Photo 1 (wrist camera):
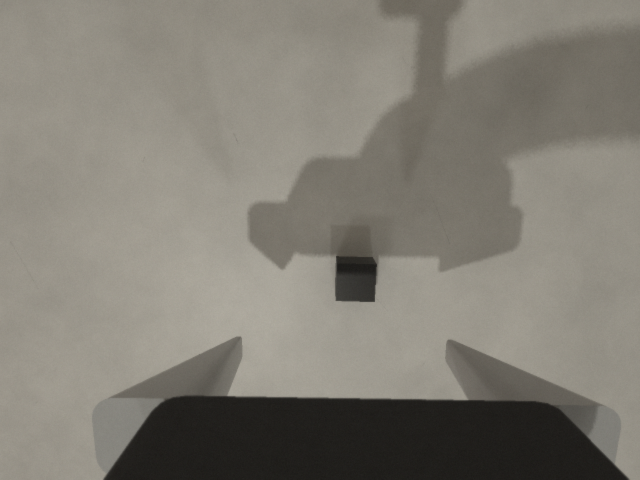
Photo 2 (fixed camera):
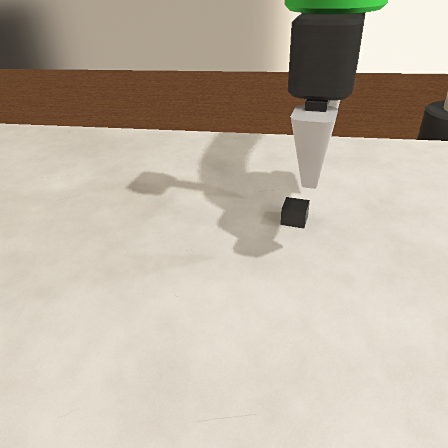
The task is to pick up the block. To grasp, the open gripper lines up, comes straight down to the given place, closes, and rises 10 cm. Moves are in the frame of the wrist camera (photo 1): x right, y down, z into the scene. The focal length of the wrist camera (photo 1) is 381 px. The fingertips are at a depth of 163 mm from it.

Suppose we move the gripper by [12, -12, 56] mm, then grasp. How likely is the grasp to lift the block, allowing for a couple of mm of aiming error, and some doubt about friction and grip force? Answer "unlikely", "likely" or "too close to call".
too close to call
